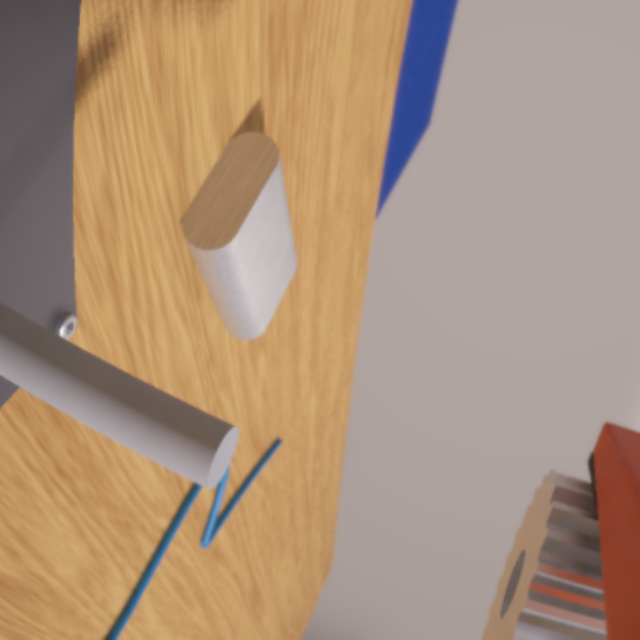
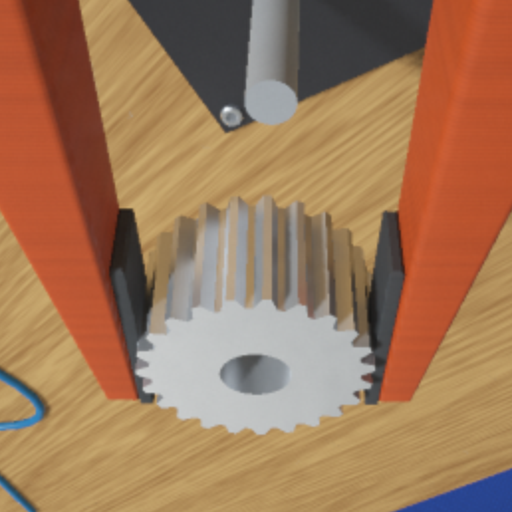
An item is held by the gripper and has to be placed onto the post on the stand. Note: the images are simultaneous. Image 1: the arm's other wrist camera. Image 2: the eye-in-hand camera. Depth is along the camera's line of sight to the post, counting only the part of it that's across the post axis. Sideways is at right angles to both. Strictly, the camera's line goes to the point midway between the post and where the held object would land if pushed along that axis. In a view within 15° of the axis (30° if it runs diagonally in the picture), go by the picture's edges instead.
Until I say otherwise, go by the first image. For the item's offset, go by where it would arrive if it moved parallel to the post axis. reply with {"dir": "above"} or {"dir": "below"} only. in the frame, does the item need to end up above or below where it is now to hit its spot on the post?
{"dir": "above"}
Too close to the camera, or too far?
Too close.
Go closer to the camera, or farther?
Farther.
